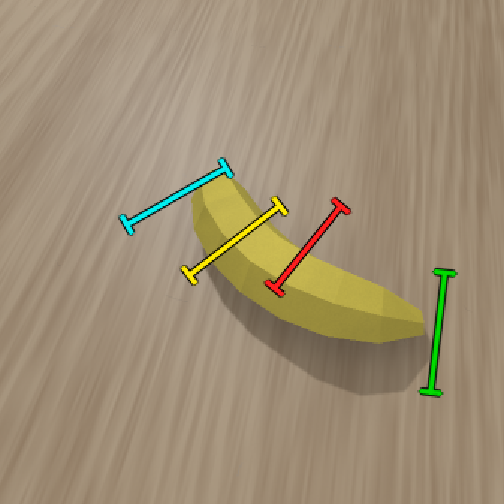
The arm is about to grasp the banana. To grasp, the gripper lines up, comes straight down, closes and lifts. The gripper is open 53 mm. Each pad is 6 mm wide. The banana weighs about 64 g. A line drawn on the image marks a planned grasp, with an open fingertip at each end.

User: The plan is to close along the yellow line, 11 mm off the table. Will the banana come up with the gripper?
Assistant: Yes
